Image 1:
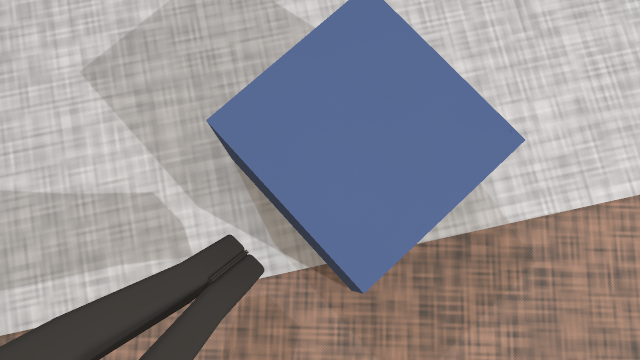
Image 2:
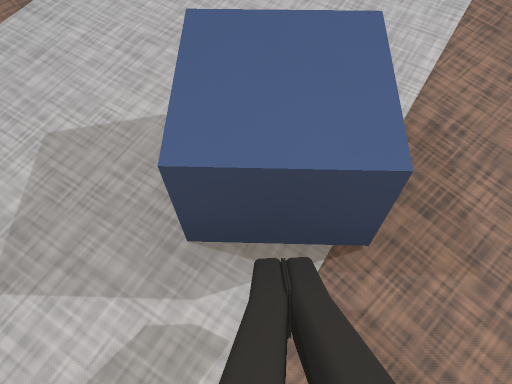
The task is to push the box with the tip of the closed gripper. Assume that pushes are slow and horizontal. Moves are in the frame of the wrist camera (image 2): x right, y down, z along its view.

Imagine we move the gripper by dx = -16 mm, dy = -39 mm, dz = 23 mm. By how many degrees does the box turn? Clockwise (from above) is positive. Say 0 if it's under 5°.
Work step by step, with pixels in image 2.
The push goes from (283, 280) to (240, 176).
In image 2, it goes mostly up.
The center of mass is at (280, 131).
The push's line passes left of the center of mass.
Pushing up, left of the center of mass, turns it clockwise.
Answer: 11

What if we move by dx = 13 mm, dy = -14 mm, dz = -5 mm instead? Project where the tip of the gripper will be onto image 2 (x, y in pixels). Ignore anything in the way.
(321, 242)

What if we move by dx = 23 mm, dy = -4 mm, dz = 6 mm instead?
(343, 267)
